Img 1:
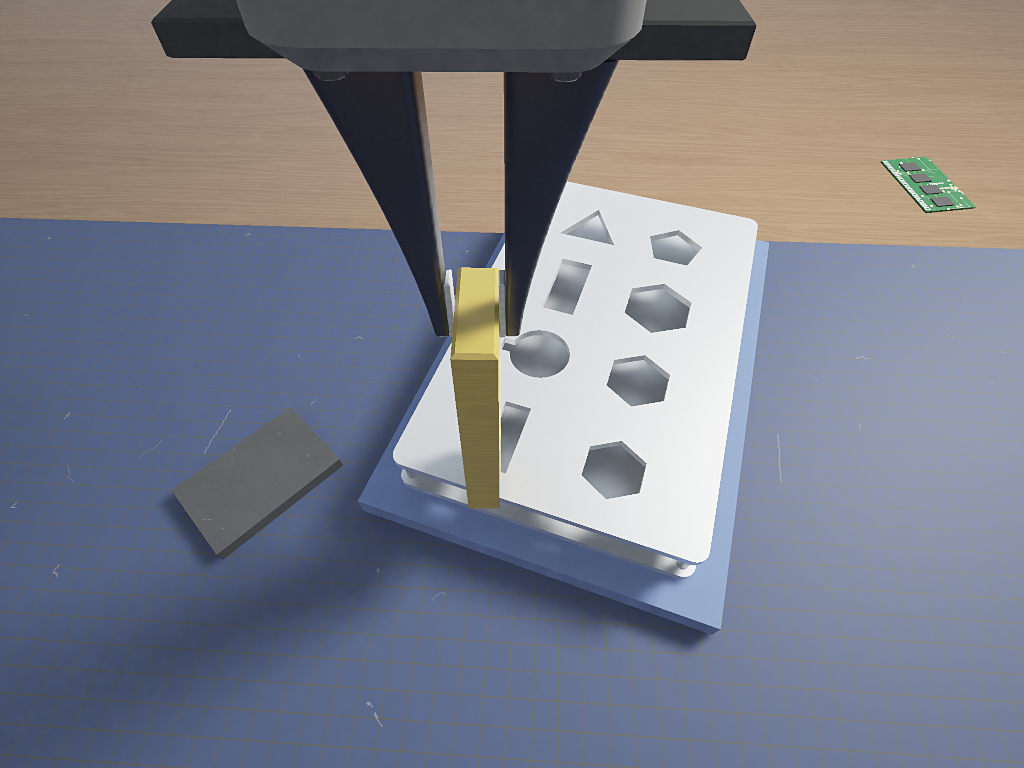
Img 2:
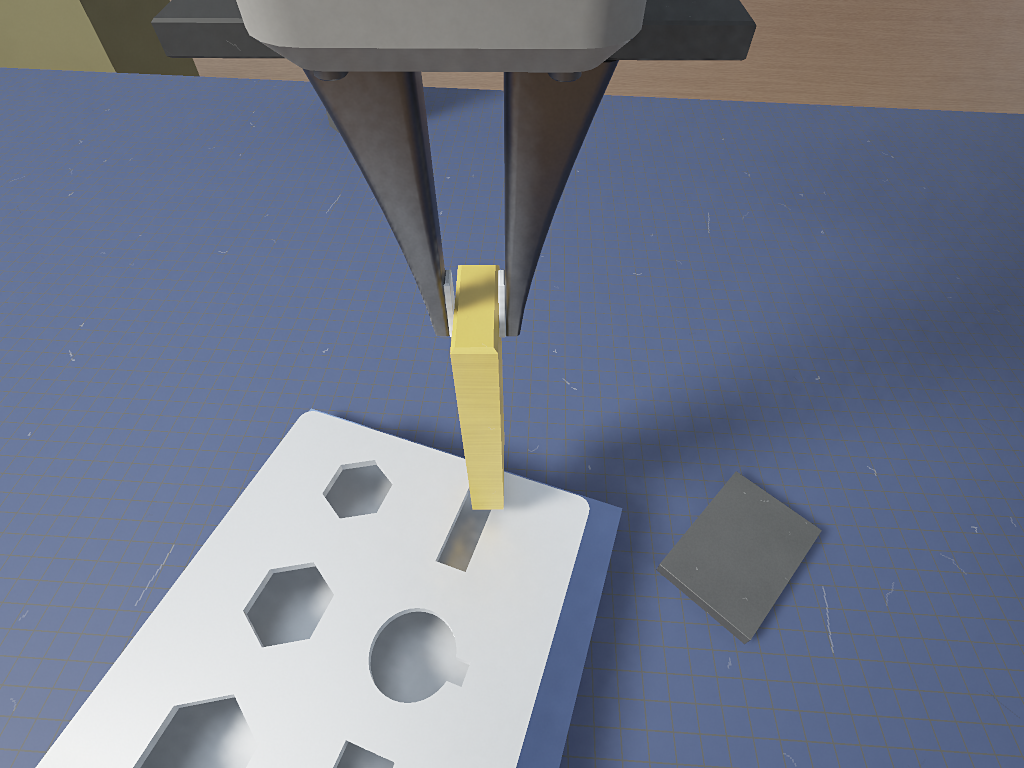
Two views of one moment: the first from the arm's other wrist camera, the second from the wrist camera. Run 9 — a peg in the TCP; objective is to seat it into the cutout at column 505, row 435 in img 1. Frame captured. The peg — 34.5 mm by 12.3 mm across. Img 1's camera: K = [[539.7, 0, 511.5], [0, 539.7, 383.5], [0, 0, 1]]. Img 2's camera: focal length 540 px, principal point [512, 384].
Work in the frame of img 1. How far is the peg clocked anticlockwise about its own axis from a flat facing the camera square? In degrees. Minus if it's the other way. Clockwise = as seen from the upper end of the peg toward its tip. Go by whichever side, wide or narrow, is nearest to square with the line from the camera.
-4
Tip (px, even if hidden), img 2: [489, 471]
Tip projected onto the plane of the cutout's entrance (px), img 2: [489, 480]
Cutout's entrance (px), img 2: [467, 526]
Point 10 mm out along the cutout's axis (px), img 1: [505, 424]
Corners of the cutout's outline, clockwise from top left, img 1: [505, 401], [531, 408], [505, 473], [478, 464]
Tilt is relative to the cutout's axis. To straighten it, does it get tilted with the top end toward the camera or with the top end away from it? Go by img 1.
Top toward
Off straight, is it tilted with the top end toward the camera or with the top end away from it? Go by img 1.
Top away
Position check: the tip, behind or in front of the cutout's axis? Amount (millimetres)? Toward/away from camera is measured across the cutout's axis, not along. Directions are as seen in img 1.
In front, 19.9 mm
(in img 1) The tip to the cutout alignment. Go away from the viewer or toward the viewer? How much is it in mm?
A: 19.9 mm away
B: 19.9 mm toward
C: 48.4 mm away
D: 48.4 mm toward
A
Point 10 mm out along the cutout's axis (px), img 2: [466, 515]
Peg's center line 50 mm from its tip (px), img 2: [483, 400]
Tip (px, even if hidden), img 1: [485, 470]
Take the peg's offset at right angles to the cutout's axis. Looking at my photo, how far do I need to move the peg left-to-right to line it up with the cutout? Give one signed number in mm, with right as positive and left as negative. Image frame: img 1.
+9.7 mm
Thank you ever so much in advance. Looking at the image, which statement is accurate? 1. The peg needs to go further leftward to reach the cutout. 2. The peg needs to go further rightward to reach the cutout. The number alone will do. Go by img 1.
2
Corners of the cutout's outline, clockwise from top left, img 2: [469, 485], [497, 494], [465, 572], [435, 561]
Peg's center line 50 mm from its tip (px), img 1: [481, 402]
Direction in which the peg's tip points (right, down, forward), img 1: [-0.01, 0.59, 0.80]
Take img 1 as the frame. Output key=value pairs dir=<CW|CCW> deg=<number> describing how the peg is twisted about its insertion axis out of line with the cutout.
dir=CCW deg=20
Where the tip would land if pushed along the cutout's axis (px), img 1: [486, 478]
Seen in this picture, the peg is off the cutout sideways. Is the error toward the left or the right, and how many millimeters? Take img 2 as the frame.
Toward the right, 9.9 mm
